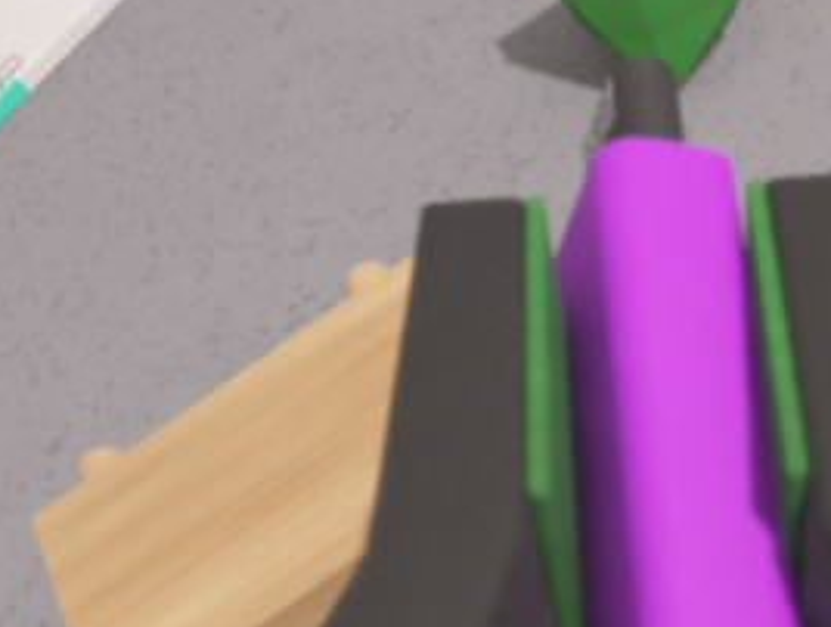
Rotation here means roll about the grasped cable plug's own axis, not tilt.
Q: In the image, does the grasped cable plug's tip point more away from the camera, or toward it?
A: Away
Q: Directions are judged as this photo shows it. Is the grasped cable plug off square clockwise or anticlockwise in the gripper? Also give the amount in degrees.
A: Clockwise, 18.5°
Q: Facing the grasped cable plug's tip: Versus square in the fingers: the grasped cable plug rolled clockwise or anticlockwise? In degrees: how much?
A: Anticlockwise, 18.5°
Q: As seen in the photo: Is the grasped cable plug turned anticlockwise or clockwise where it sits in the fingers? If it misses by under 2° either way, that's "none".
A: Clockwise
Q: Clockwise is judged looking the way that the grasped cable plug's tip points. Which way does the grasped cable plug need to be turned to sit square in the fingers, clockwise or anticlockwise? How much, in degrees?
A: Anticlockwise, 18.5°
